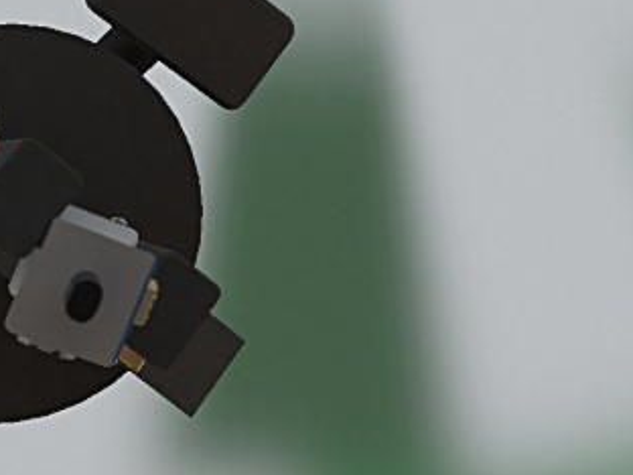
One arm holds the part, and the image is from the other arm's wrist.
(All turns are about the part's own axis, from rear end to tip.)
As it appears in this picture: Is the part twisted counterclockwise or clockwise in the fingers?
counterclockwise

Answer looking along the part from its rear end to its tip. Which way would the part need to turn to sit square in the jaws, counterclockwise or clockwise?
counterclockwise

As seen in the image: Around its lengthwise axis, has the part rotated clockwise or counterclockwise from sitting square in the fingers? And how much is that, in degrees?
17 degrees counterclockwise

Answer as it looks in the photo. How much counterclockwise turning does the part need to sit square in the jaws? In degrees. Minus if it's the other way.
-17
